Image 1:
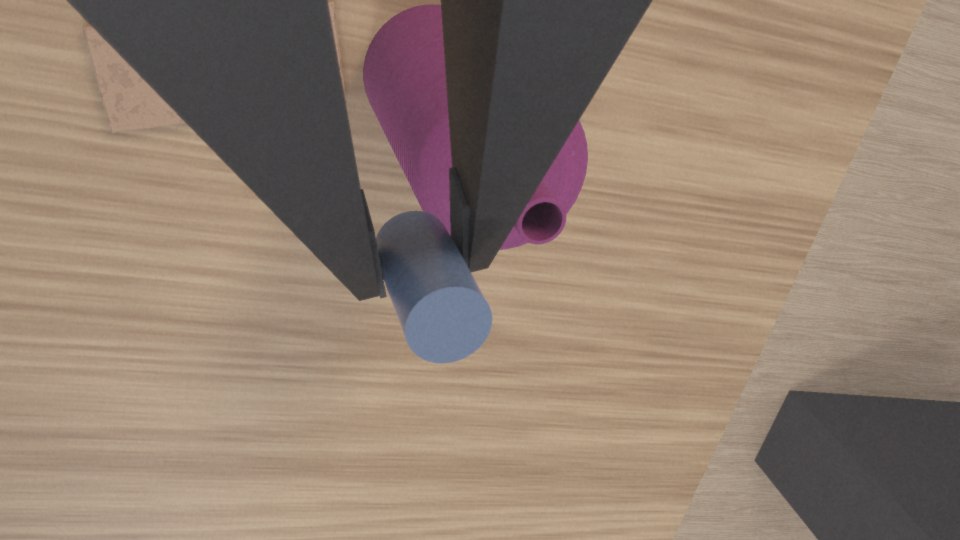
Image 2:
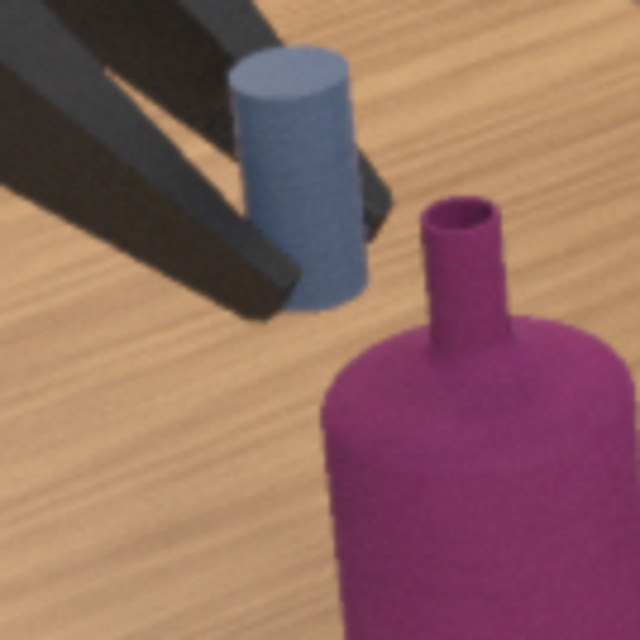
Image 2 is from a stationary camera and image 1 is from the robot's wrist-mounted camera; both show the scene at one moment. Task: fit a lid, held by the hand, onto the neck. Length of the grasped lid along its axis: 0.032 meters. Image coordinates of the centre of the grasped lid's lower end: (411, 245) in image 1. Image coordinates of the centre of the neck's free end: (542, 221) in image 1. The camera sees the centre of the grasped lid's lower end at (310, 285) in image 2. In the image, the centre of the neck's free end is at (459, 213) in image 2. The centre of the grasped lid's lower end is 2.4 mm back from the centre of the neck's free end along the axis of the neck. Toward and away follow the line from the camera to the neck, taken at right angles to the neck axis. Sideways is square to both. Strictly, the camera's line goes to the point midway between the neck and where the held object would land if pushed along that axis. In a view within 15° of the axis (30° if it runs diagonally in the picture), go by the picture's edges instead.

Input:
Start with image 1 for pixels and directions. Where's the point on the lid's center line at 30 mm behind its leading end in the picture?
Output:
(446, 320)
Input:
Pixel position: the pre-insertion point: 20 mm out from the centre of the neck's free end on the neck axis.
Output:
(575, 265)
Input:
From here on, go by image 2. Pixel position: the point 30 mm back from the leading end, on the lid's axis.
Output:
(290, 84)
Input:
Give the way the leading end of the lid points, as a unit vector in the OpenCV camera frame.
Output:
[0.07, 0.93, 0.36]
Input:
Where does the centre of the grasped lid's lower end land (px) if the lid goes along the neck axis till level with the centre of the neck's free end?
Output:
(312, 301)
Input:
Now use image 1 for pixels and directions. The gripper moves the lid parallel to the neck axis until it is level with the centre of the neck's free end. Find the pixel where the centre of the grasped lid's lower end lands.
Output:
(409, 239)
